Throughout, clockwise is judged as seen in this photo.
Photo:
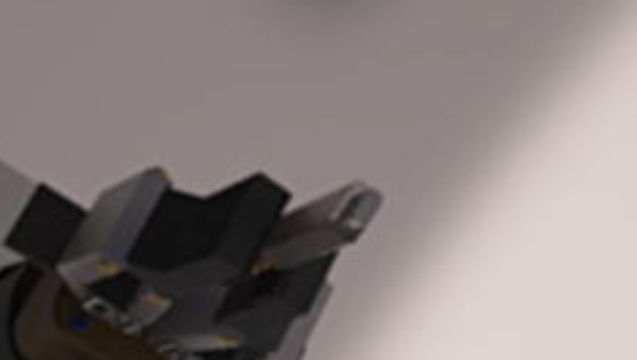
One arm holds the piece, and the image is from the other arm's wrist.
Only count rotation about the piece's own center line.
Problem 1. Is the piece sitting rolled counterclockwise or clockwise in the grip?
clockwise
